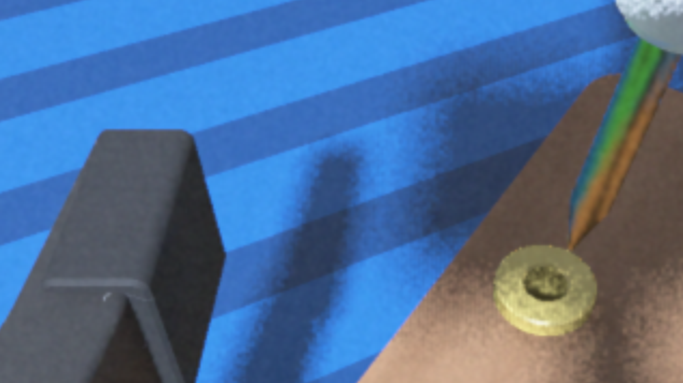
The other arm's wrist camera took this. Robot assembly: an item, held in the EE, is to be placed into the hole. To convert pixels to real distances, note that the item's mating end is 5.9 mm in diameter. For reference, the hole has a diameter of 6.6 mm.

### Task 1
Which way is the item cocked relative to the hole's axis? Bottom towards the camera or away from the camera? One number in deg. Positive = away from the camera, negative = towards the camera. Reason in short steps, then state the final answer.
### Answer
If it were straight, the item would be seen about 42° from end-on
It's seen about 51° from end-on
Its back end leans 51 - 42 = 9° away from the camera, so its bottom points towards the camera
=> -9
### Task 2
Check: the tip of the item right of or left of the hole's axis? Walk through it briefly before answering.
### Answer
Bottom at x=570, y=248, hole at x=546, y=282
Gap along the axis ≈ 10.5 mm
Pushed straight in, it lands at x=561, y=294
Its miss has a component of 16.9 px right
Scale that way ≈ 6.75 px/mm
Offset = 16.9 / 6.75 = 2.5 mm
=> Right
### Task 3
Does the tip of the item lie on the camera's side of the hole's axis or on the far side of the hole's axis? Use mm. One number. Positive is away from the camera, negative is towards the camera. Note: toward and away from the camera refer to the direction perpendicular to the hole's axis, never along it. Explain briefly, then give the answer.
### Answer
Bottom at x=570, y=248, hole at x=546, y=282
Gap along the axis ≈ 10.5 mm
Pushed straight in, it lands at x=561, y=294
Its miss has a component of 9.0 px towards the camera
Scale that way ≈ 5.24 px/mm
Offset = 9.0 / 5.24 = 1.7 mm
=> -1.7
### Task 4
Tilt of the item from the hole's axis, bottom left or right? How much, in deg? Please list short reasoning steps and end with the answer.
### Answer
Bottom at x=570, y=248
30 mm back along its center line: x=646, y=77
If it were straight, that would be at x=602, y=88
The difference has a component of 41.5 px right
At about 8.11 px/mm, that's 41.5 / 8.11 = 5.1 mm
Its back end leans asin(5.1 / 30) = 10° that way, so its bottom points left
=> 10° left
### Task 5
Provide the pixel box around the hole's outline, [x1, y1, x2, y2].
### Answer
[524, 265, 568, 299]
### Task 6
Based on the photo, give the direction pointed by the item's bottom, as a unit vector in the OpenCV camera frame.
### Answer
[-0.28, 0.77, 0.57]
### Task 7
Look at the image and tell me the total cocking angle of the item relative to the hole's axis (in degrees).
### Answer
13
